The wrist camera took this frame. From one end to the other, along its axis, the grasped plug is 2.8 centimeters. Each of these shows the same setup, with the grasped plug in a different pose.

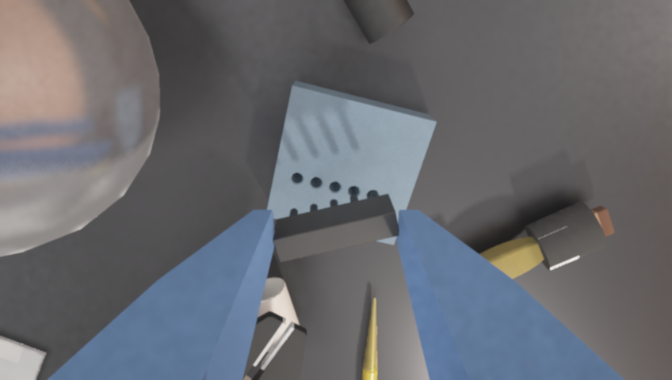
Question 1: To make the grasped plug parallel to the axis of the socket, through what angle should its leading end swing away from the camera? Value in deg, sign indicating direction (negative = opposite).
1
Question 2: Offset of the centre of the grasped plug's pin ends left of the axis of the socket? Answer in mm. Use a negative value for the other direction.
0.4
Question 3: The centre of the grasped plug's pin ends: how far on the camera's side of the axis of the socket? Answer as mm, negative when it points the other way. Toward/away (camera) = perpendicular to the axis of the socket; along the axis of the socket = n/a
-2.1
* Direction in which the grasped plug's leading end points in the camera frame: [-0.04, -0.39, 0.92]

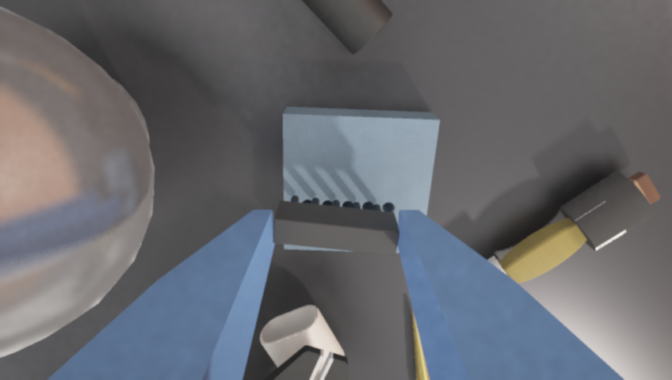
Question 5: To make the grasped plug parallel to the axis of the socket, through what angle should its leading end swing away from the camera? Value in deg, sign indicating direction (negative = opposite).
0
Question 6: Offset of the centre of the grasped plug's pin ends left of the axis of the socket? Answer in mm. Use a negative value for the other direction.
4.6
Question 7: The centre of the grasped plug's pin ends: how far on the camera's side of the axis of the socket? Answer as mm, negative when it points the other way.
2.4
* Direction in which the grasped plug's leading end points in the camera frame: [0.00, -0.38, 0.92]

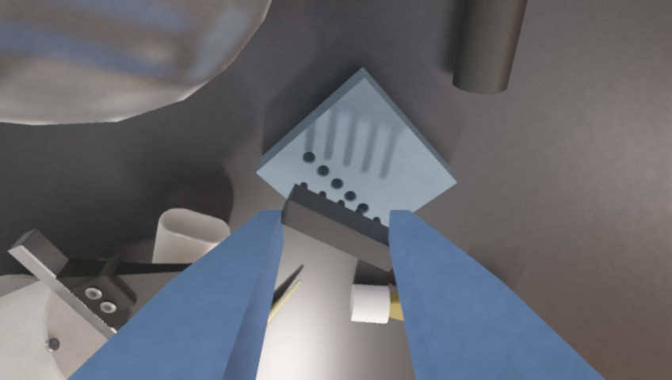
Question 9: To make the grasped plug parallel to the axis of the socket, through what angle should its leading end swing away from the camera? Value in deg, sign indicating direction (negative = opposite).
-10
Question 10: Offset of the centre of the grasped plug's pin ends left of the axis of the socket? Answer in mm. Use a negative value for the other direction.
-1.6
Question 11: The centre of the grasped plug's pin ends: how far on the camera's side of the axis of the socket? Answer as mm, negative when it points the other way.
-4.0
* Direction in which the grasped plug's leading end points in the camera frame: [0.00, -0.38, 0.92]

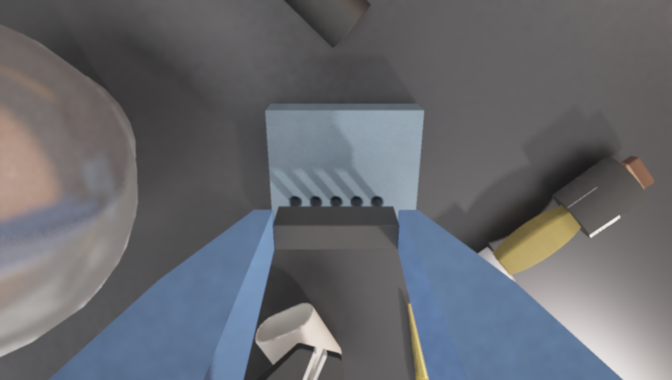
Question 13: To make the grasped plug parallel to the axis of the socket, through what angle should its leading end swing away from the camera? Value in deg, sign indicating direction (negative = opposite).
0
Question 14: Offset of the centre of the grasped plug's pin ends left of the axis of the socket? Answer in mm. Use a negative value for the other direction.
0.0
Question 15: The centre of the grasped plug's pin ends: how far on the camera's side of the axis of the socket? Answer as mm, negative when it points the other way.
0.0
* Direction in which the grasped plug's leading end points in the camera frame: [0.00, -0.38, 0.92]

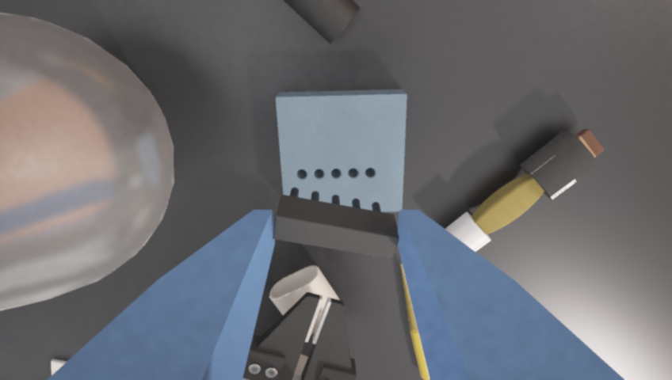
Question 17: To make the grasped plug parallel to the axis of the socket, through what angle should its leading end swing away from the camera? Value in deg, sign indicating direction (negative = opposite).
5
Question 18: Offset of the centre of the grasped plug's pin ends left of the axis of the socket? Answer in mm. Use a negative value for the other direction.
0.1
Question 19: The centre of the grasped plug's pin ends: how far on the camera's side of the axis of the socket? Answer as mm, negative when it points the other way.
2.3
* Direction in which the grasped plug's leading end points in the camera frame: [-0.01, -0.46, 0.89]

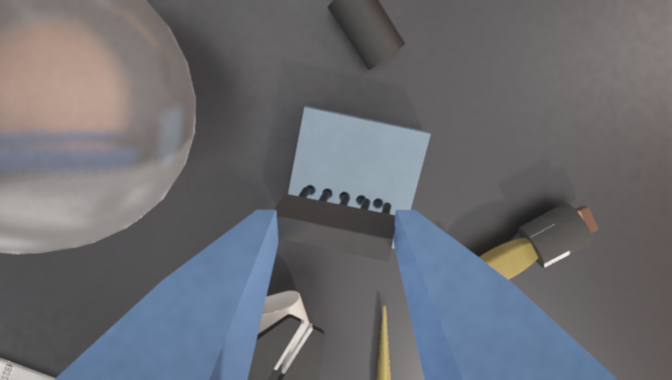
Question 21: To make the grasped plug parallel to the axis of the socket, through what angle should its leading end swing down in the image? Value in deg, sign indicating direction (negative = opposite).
14
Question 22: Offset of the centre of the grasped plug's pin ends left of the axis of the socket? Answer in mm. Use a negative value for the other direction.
0.6
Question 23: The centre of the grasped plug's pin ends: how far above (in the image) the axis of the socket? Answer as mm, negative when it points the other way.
7.4
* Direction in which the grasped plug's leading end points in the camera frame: [0.23, -0.47, 0.85]

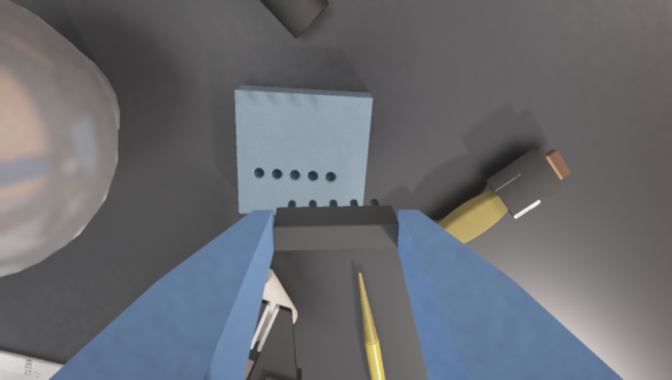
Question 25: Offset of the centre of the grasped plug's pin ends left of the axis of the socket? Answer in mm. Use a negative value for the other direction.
-17.5
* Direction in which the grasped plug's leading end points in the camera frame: [-0.04, -0.39, 0.92]

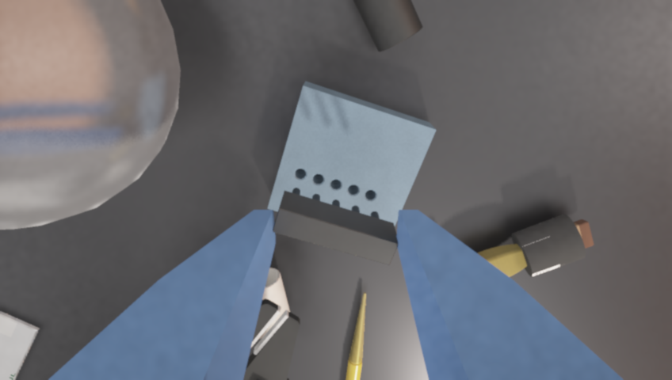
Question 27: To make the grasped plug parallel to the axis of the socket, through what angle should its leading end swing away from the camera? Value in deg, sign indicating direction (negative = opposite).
0
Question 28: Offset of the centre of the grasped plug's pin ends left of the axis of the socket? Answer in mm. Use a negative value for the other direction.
0.0
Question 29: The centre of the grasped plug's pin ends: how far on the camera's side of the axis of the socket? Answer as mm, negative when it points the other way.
-0.1
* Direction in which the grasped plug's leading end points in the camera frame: [0.00, -0.38, 0.92]
